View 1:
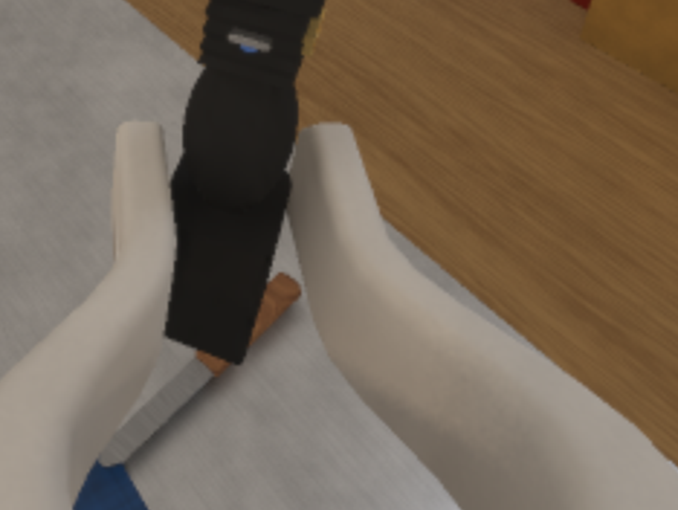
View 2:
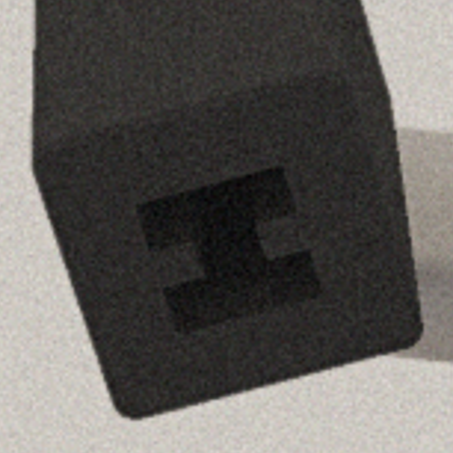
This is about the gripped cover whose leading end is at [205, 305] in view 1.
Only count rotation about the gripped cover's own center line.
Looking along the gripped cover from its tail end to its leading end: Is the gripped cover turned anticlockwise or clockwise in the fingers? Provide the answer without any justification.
clockwise
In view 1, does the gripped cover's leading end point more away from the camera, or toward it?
away
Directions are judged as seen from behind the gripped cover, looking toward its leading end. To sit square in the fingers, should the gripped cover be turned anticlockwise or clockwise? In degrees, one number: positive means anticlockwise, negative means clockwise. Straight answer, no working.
23.6
